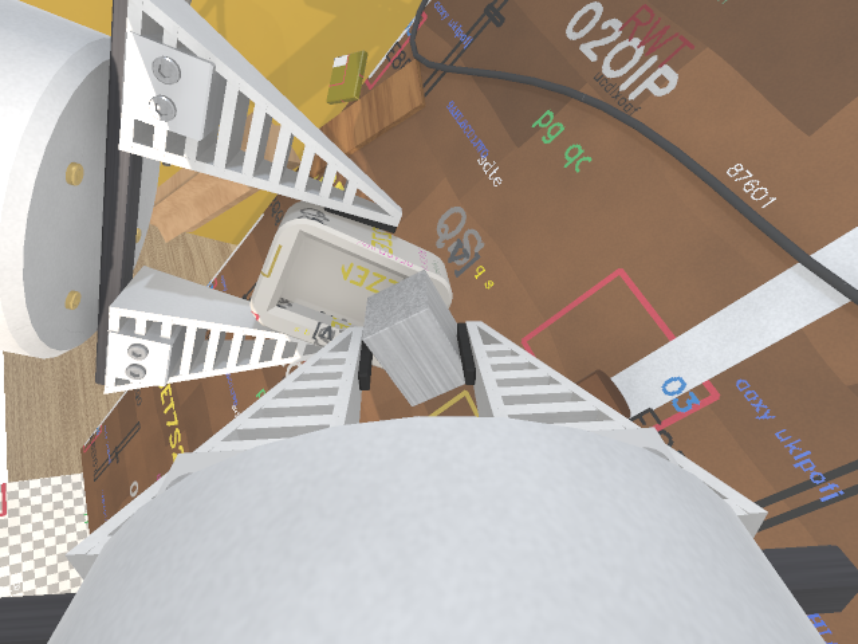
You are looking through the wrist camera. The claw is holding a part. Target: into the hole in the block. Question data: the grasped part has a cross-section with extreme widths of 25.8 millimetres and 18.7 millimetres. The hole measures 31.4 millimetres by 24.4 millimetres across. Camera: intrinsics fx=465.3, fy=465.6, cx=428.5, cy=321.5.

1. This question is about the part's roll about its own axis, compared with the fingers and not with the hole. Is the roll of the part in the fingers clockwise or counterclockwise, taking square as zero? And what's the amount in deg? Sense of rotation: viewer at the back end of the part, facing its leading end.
Counterclockwise, 26°
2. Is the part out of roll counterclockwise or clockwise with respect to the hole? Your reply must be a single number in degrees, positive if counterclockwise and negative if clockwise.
-34
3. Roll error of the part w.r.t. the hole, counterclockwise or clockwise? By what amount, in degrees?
Clockwise, 34°
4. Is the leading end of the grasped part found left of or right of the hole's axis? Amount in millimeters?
Right, 22.1 mm
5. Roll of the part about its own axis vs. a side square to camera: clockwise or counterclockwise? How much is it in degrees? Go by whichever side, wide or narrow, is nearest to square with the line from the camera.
Counterclockwise, 26°
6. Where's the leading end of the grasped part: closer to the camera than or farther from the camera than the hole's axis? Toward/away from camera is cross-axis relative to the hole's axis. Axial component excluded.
Farther
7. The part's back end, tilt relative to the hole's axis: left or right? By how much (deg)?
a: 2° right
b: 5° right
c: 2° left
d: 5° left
c
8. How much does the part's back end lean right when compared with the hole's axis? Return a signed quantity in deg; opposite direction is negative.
-2
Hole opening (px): [341, 296]
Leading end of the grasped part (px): [417, 317]
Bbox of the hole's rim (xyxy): [274, 239, 408, 345]
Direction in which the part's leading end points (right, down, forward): [-0.05, -0.53, 0.85]
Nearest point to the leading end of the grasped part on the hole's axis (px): [341, 301]
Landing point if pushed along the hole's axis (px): [416, 312]
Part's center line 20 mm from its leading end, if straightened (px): [422, 357]
